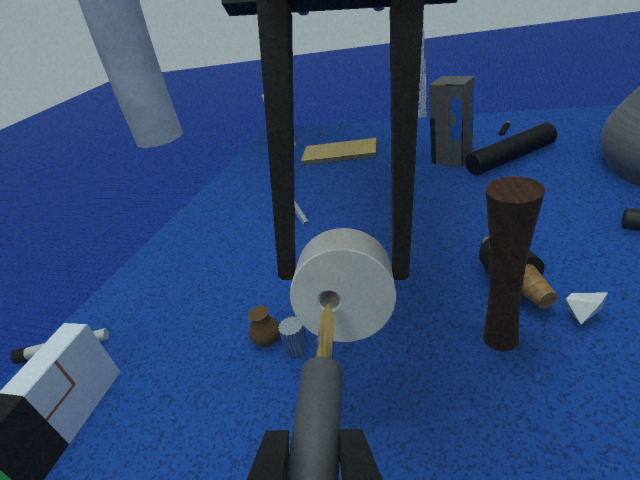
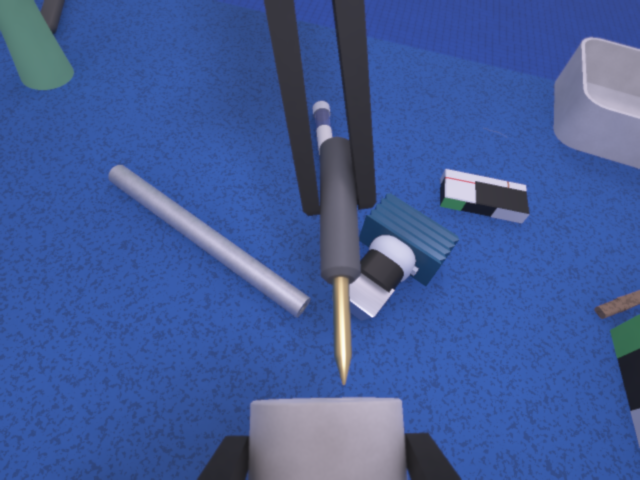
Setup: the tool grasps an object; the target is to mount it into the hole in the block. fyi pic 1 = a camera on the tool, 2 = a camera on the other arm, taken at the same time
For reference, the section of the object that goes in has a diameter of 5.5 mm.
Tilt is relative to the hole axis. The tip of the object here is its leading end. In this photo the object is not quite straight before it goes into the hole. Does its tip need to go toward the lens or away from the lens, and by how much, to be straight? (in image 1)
Away from the lens, 9°
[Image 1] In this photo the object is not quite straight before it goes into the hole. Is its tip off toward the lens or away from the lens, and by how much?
Toward the lens, 9°
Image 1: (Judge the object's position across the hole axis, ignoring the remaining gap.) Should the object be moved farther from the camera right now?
Yes
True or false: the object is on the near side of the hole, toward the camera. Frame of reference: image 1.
True
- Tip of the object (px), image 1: (328, 302)
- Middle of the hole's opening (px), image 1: (329, 301)
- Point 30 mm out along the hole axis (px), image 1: (324, 345)
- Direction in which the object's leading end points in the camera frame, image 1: [0.08, -0.51, 0.86]
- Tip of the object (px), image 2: (343, 384)
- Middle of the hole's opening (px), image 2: (344, 399)
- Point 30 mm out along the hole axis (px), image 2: (341, 297)
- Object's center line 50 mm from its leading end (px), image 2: (339, 234)
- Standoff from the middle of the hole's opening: 4 mm
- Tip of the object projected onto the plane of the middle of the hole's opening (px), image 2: (344, 399)
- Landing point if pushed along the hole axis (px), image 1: (329, 297)
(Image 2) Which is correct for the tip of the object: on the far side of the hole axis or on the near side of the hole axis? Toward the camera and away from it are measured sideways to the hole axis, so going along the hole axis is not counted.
Near side
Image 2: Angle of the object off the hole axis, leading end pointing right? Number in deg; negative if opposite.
0
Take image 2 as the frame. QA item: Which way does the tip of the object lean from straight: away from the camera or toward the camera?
The tip leans 9° toward the camera.
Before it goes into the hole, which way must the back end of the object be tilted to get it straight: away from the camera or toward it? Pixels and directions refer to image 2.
The back end must be tilted 9° toward the camera.
